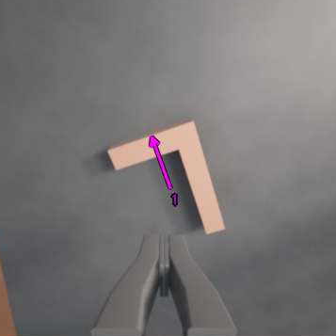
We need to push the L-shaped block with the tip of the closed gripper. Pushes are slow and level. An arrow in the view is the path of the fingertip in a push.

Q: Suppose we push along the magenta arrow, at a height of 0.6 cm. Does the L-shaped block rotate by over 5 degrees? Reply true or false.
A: true

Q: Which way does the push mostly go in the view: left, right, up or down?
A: up

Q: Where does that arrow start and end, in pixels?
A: From (170, 188) to (152, 137)
